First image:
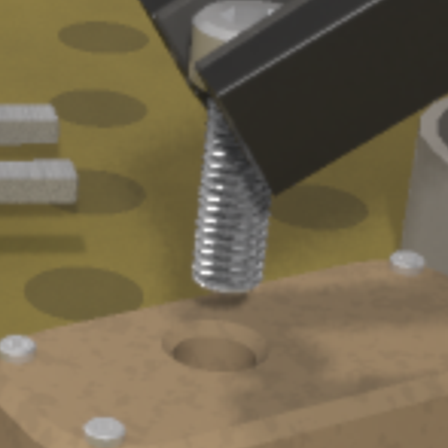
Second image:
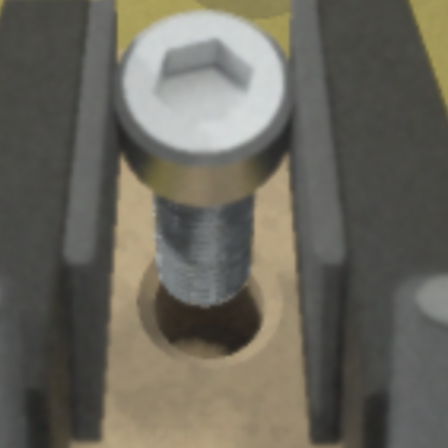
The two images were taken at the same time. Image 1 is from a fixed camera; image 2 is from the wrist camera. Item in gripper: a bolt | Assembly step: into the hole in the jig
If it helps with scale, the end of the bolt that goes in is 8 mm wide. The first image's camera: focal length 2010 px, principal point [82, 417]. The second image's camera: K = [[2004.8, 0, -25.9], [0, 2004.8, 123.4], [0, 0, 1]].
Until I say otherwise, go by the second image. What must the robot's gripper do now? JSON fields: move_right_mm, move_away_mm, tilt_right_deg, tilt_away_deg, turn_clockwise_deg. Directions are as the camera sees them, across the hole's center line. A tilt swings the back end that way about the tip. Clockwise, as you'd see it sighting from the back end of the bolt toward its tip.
{"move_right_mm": 0.4, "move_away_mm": 0.4, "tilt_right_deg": 0, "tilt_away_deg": 0, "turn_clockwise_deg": 0}
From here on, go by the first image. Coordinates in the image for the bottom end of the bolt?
[227, 278]
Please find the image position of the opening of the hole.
[215, 345]
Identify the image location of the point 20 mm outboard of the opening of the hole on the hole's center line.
[231, 183]
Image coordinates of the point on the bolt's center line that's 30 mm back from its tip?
[253, 19]
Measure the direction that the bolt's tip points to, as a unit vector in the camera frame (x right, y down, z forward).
[-0.05, 0.86, 0.51]
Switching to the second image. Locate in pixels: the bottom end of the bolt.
[204, 263]
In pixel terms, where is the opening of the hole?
[209, 300]
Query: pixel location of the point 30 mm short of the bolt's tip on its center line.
[203, 83]
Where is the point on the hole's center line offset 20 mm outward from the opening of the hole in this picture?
[209, 197]
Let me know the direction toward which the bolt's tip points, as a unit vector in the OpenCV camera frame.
[0.10, 0.47, 0.88]
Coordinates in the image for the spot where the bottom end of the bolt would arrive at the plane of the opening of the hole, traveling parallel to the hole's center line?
[204, 305]
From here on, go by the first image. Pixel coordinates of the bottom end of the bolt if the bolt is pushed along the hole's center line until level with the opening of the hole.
[220, 347]
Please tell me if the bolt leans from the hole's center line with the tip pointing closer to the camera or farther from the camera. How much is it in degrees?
0.0 degrees
